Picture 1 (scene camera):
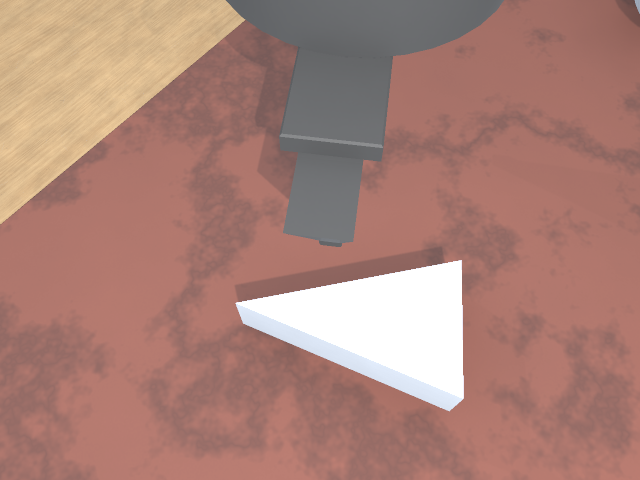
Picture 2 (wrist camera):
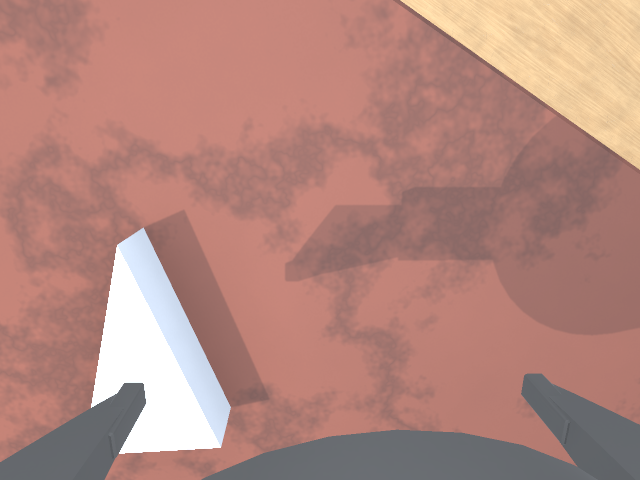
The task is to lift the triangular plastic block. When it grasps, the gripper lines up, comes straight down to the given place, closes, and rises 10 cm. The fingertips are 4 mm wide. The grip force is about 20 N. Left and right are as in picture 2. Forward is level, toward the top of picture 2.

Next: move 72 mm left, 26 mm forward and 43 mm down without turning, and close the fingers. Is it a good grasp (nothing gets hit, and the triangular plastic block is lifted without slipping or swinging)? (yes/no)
yes
